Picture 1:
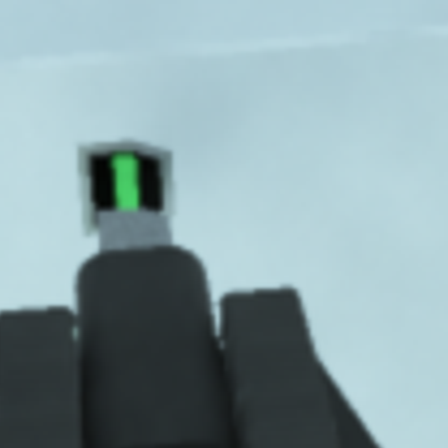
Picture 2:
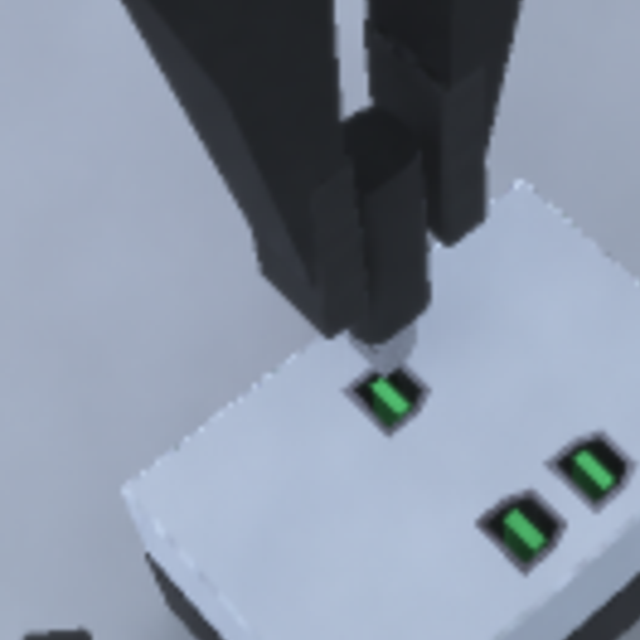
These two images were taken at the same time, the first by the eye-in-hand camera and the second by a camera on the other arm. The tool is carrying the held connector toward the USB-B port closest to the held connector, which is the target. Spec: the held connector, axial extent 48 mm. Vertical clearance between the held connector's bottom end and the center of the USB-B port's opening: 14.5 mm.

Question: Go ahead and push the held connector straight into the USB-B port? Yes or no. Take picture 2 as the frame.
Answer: Yes. It's lined up and straight, so slide it straight in.
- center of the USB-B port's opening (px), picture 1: (126, 186)
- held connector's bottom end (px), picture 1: (135, 242)
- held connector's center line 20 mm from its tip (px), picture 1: (146, 335)
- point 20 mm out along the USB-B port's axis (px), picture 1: (136, 268)
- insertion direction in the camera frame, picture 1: [-0.04, -0.32, 0.95]
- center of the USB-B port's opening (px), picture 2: (390, 393)
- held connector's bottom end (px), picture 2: (385, 345)
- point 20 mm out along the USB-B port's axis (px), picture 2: (383, 328)
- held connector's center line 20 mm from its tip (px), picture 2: (377, 273)
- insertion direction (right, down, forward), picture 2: [0.04, 0.49, 0.87]
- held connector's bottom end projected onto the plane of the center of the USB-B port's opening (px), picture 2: (390, 392)
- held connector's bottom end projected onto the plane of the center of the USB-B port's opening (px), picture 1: (128, 185)
